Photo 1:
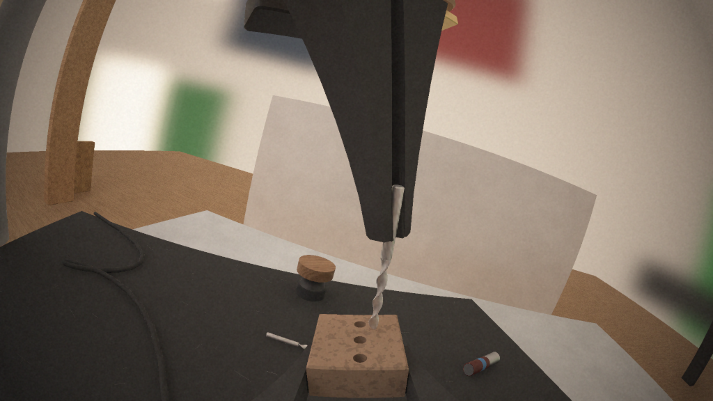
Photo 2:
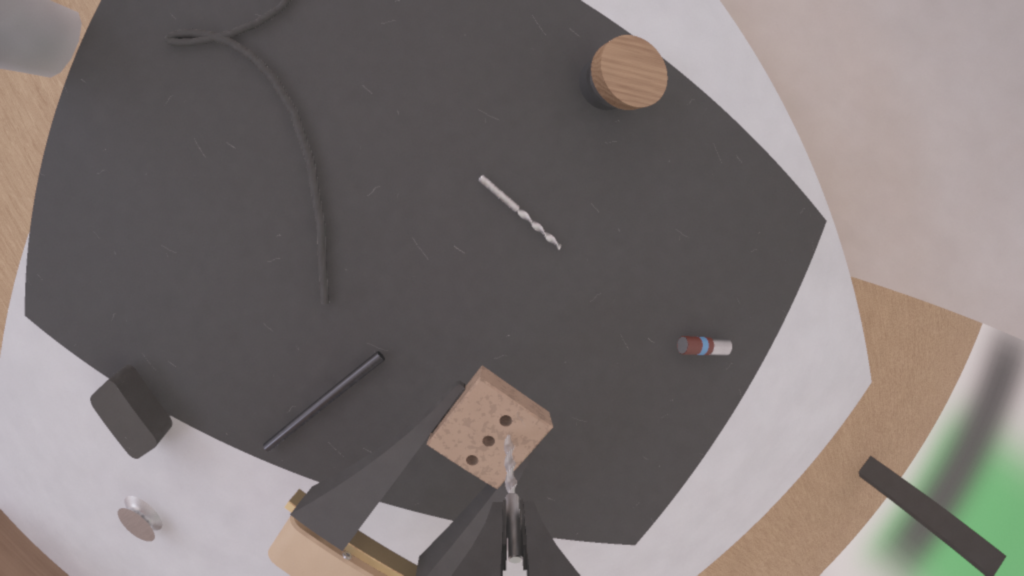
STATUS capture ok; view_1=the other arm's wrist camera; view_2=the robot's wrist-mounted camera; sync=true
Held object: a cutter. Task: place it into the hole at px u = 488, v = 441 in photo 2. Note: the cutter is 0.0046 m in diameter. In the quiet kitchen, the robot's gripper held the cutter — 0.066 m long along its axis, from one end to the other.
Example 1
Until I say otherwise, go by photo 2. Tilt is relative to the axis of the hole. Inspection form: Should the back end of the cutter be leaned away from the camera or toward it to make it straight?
The back end should be leaned 10° toward the camera.

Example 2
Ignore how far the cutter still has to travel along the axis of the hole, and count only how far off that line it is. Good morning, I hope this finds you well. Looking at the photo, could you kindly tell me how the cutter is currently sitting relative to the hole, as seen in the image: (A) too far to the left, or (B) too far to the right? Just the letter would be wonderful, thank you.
B

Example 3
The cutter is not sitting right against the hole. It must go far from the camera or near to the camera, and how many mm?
Far from the camera, by 2.7 mm.

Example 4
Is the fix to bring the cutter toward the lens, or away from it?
Away from the lens, 2.7 mm.
